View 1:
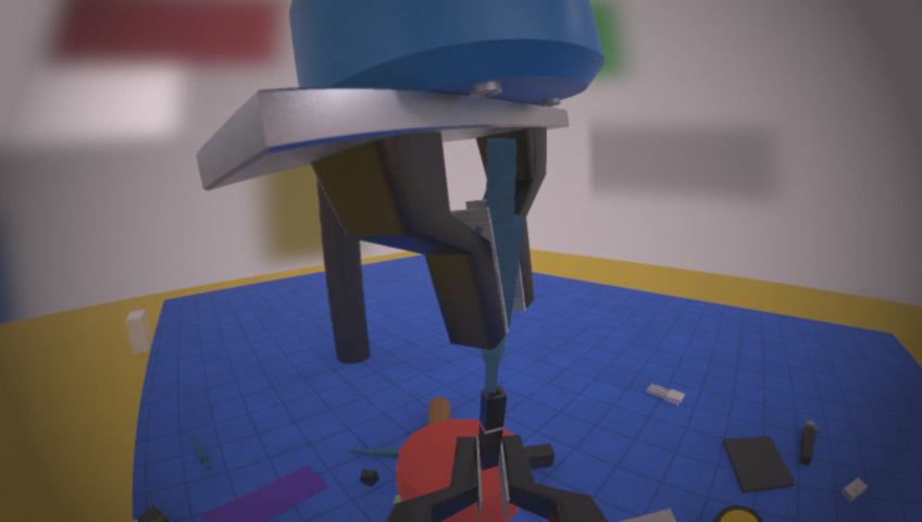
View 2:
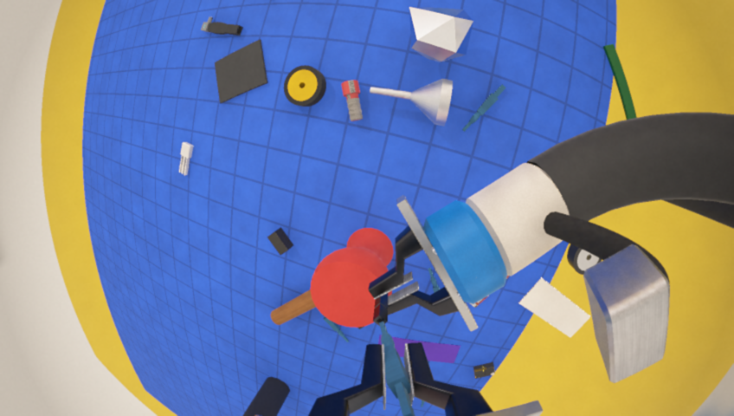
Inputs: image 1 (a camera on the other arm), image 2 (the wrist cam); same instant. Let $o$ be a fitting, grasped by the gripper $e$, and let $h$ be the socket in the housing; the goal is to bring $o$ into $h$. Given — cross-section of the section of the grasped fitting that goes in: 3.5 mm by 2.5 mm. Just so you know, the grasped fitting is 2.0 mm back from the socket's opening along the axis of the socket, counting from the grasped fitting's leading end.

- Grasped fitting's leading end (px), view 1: [490, 389]
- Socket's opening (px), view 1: [494, 392]
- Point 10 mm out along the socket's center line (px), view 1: [496, 368]
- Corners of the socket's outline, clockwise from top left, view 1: [486, 391], [498, 388], [501, 394], [490, 397]
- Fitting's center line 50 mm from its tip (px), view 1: [498, 242]
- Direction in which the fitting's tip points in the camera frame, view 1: [0.01, 0.87, 0.50]
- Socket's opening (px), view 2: [380, 321]
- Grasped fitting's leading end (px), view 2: [382, 324]
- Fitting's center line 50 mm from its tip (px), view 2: [398, 380]
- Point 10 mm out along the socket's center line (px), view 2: [379, 330]
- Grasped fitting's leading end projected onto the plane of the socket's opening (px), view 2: [382, 322]
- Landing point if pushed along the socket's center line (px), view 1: [489, 394]
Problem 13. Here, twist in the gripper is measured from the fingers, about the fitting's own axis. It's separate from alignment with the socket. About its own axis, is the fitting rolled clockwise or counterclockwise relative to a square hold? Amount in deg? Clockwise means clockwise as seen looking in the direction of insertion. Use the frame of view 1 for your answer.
Can't tell exactly from this view: probably between 3° clockwise and 32° counterclockwise. A closer look or another angle would help.
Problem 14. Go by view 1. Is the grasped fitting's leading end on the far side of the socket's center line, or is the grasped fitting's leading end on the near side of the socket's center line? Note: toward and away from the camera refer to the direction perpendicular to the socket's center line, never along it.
Near side
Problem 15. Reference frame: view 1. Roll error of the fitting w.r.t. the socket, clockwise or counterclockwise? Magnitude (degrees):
Hard to tell from this view: somewhere between 48° clockwise and 13° clockwise. I'd look again from closer, or from another side.
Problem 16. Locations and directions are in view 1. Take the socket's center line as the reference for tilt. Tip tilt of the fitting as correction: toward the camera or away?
As correction, the tip should be tilted 10° toward the camera.
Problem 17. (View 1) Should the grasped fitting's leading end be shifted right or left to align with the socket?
Right
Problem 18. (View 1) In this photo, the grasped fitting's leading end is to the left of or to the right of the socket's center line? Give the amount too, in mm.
Left, 1.3 mm
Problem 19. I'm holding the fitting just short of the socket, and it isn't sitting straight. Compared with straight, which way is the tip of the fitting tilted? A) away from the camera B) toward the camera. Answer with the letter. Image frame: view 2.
A
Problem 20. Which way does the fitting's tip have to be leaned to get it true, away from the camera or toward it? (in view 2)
Toward
